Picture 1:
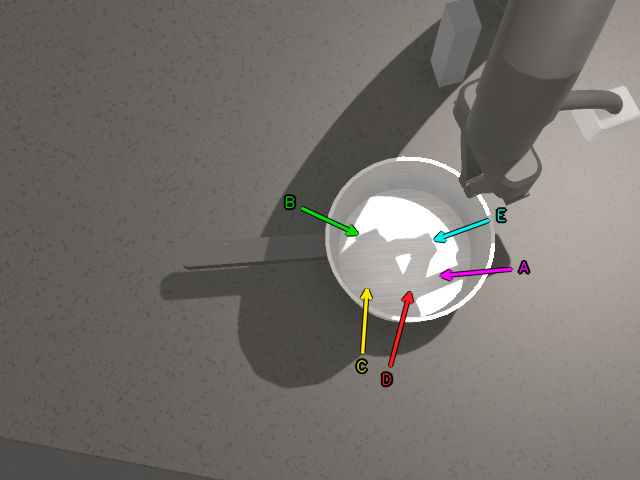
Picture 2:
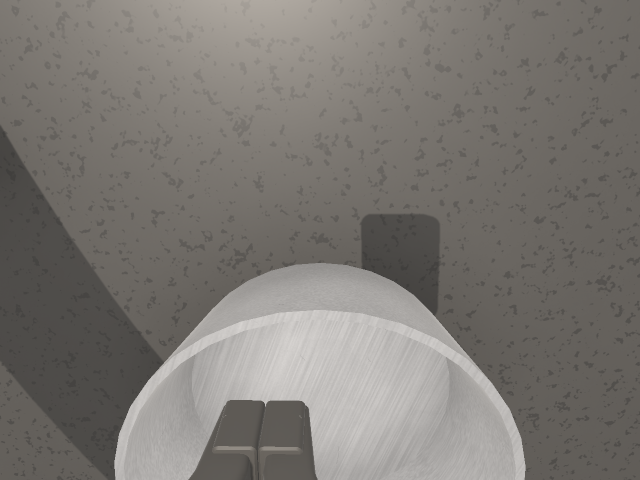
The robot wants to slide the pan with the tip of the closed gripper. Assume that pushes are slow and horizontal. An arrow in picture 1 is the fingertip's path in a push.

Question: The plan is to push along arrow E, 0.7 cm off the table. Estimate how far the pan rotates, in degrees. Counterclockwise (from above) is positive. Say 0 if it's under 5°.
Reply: 0
